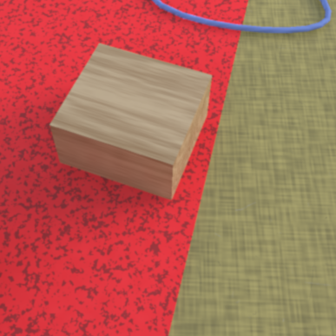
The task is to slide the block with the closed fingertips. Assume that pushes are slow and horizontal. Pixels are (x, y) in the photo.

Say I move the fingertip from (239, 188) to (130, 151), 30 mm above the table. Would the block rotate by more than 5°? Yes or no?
Yes
